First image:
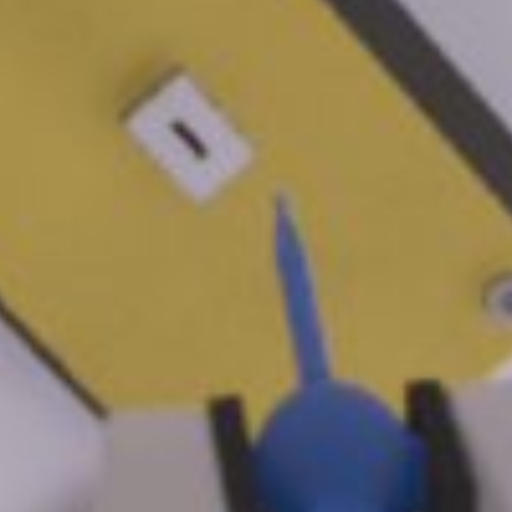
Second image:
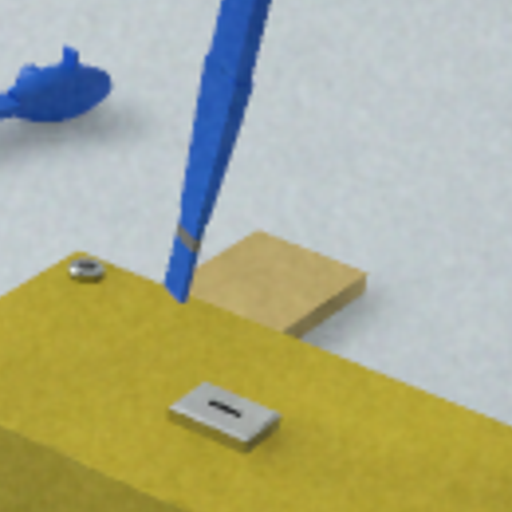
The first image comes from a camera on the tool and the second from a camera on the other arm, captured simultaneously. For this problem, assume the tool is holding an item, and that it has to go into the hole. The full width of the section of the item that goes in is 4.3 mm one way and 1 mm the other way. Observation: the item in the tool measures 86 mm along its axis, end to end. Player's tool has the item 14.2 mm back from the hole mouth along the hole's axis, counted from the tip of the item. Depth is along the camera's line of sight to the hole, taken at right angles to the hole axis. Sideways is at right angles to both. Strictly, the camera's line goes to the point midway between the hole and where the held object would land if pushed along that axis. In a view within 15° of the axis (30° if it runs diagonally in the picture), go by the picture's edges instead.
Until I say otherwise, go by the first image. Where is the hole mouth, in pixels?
(190, 139)
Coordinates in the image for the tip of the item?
(282, 215)
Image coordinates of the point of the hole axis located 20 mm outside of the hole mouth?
(219, 193)
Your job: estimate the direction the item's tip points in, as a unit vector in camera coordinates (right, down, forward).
[0.02, -0.30, 0.95]
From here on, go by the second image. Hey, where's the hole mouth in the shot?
(225, 408)
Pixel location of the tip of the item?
(174, 294)
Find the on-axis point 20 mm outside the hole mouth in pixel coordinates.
(241, 264)
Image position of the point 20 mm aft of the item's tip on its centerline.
(210, 146)
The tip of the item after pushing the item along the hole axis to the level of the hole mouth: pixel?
(164, 395)
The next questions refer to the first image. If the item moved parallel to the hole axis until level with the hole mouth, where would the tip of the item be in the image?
(258, 176)
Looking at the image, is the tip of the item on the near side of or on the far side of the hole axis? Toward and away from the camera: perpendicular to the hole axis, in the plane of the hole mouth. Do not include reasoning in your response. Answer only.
Far side
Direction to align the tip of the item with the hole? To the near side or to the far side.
Near side
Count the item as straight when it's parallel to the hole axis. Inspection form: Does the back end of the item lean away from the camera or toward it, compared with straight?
The back end leans 5° toward the camera.
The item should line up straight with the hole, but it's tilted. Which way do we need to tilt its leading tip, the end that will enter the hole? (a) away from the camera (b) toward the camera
b
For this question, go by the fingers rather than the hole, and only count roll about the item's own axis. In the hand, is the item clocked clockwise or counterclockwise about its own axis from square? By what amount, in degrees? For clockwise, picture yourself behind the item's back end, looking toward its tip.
Hard to tell from this view: somewhere between 1° clockwise and 27° counterclockwise. I'd look again from closer, or from another side.
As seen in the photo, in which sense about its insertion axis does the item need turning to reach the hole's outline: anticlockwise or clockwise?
anticlockwise
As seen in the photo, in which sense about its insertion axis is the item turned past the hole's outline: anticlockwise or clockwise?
clockwise
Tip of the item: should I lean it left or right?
Left.
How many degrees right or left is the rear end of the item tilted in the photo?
5° left.
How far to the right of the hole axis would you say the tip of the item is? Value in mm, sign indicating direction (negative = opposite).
3.9
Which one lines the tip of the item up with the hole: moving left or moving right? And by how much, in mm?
3.9 mm left
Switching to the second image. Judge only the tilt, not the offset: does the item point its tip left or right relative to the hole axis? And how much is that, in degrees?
7° left
